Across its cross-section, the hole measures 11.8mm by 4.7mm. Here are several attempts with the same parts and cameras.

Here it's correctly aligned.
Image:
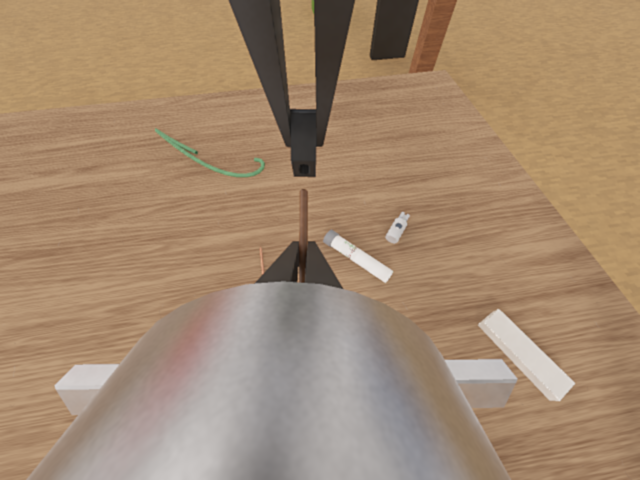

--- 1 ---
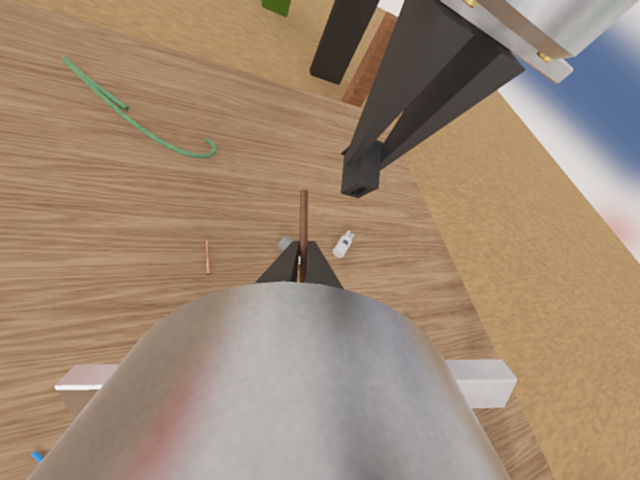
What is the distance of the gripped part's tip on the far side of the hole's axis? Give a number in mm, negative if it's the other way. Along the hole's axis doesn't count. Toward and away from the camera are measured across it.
-11.0

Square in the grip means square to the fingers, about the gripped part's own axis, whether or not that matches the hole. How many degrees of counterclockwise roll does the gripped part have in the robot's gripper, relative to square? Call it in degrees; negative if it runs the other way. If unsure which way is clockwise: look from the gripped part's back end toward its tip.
-2

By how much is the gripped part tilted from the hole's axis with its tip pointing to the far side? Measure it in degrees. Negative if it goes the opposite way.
-2

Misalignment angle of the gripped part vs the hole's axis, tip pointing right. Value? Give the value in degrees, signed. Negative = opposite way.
-6
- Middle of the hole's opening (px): (358, 191)
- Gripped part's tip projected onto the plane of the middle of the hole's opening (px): (305, 178)
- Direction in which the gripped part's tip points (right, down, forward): [0.00, -0.99, 0.16]

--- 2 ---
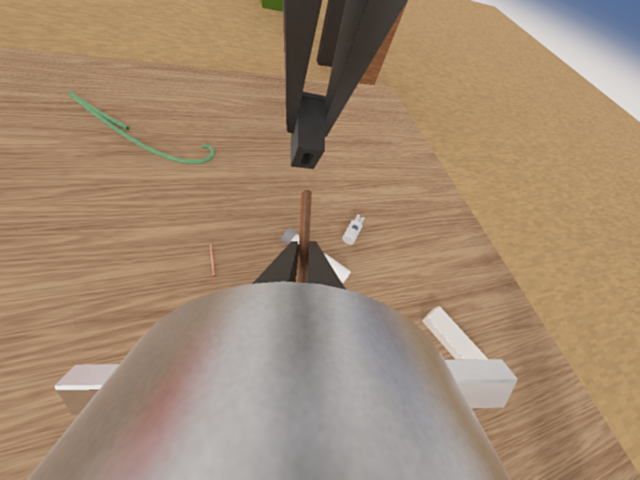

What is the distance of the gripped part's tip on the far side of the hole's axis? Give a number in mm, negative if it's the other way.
5.2

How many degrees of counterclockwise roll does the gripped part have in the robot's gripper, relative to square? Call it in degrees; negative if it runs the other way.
-11

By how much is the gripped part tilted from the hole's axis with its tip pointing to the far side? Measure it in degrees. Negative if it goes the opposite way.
-12

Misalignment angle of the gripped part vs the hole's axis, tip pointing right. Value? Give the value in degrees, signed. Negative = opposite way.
2
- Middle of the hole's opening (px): (306, 159)
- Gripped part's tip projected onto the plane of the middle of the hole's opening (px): (306, 164)
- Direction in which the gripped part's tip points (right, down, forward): [0.05, -1.00, -0.05]

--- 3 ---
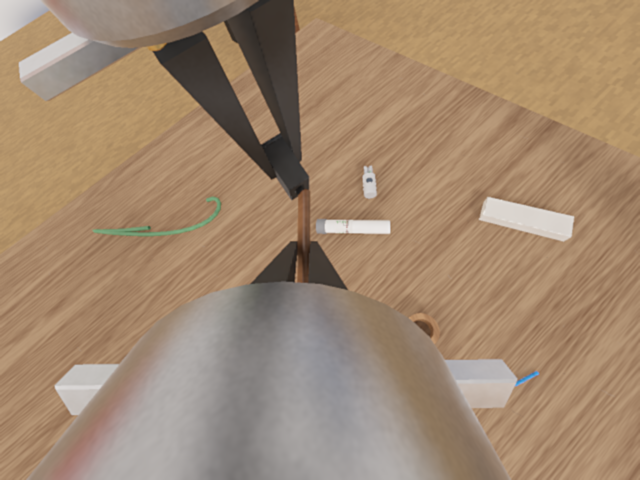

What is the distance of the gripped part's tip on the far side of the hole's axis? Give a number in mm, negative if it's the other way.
-5.3

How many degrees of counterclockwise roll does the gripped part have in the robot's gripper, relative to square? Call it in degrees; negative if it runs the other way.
-19

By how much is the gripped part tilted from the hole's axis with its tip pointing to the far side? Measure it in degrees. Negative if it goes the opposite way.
9

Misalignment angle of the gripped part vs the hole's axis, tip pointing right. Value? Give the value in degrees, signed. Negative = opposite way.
33
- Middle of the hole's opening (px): (300, 189)
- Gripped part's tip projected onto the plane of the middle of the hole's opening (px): (299, 186)
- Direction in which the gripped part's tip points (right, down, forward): [0.00, -0.99, 0.16]

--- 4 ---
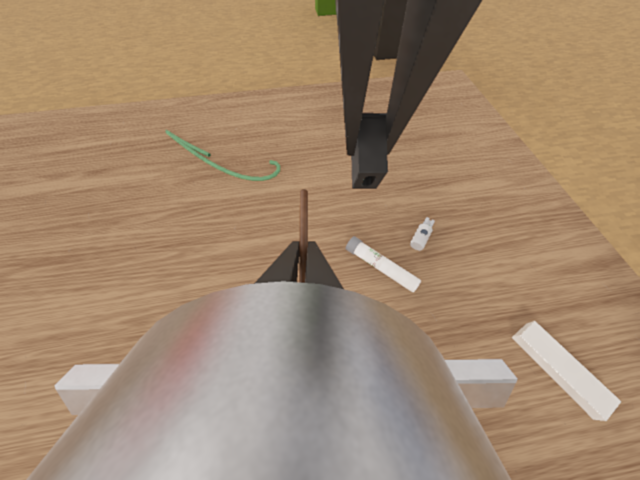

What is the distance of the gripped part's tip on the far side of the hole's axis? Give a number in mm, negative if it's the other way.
11.3

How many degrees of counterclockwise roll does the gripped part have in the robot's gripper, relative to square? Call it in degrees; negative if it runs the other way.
-2

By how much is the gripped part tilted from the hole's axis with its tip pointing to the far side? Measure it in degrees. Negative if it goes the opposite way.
0

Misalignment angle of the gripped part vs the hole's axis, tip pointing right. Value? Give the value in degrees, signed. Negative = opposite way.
0
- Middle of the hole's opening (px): (368, 181)
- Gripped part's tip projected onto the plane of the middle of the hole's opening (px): (304, 192)
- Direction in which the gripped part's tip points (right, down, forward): [0.00, -0.99, 0.16]

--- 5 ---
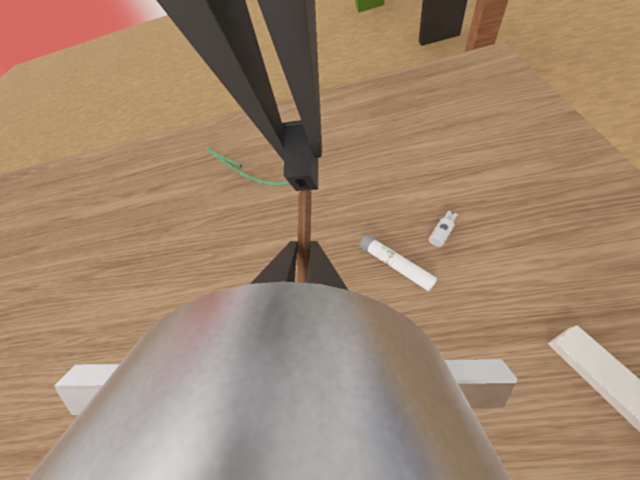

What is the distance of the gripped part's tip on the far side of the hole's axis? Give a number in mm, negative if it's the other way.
-1.2

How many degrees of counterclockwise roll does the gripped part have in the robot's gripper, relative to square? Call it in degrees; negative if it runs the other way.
-21

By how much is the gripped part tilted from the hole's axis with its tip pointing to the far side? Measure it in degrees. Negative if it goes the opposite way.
-14

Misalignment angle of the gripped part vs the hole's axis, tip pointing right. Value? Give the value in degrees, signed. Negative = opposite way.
1
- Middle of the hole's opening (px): (302, 184)
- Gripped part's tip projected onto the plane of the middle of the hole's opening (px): (304, 183)
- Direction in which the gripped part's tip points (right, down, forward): [0.03, -1.00, -0.08]

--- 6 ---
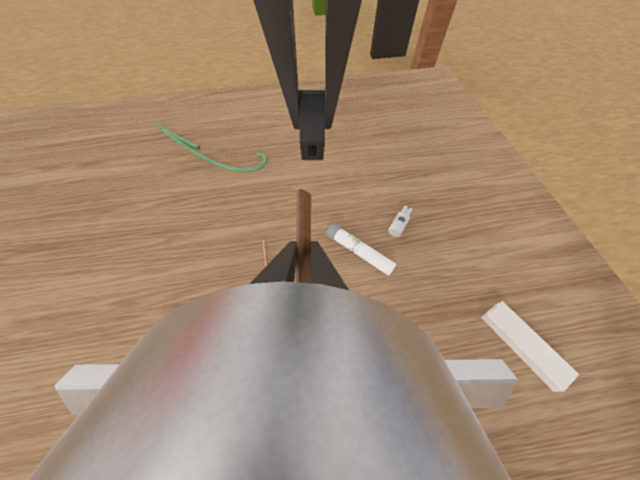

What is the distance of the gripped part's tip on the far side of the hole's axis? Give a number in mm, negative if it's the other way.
-1.1

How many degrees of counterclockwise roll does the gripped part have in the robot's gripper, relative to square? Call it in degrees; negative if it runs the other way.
23

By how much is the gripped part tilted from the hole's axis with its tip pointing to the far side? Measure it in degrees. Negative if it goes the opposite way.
-6

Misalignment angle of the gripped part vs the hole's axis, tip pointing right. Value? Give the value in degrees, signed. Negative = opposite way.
0
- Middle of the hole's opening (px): (312, 151)
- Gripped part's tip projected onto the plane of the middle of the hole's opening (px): (304, 150)
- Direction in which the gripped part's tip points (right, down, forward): [0.01, -1.00, 0.06]

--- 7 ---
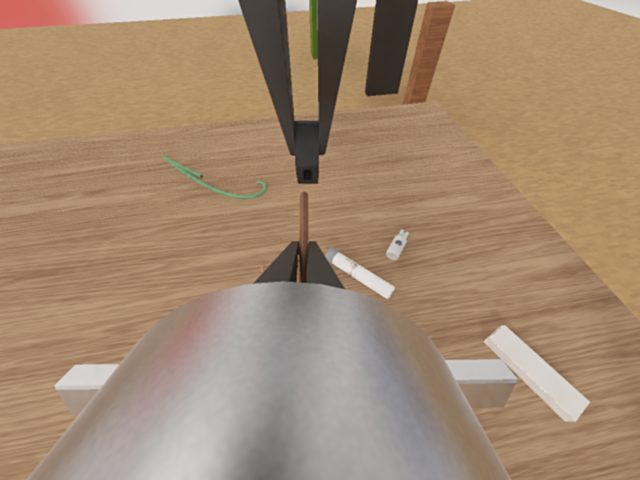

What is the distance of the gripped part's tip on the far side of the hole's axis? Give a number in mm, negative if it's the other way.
-0.1

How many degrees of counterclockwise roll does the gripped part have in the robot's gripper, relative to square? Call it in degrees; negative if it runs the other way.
-7

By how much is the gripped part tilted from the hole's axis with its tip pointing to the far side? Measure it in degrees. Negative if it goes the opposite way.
8

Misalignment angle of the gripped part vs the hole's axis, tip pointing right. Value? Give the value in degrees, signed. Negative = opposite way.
0
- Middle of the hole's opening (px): (307, 175)
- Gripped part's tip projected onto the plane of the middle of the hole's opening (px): (303, 175)
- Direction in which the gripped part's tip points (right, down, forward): [-0.02, -0.92, 0.40]
